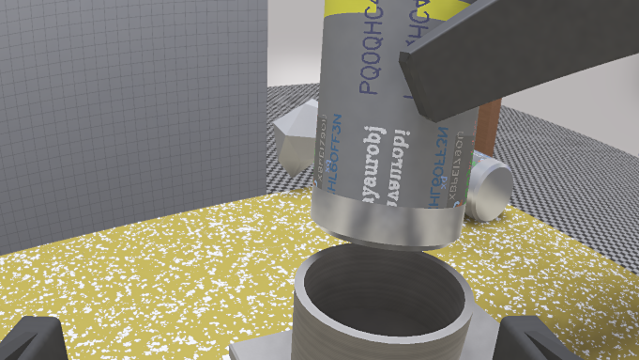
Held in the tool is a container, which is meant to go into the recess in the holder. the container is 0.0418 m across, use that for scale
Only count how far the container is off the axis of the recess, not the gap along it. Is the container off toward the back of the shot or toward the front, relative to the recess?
Toward the back
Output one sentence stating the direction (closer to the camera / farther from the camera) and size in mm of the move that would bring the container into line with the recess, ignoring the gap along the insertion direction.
Move it 12 mm closer to the camera.
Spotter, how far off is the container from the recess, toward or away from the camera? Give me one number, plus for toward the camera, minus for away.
-12 mm
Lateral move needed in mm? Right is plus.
2 mm
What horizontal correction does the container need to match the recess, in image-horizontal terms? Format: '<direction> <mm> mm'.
right 2 mm
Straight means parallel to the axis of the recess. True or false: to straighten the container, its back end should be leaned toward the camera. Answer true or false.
true
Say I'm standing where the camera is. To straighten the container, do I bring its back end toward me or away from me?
Toward
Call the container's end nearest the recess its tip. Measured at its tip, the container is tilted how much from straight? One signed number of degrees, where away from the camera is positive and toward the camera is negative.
-10°
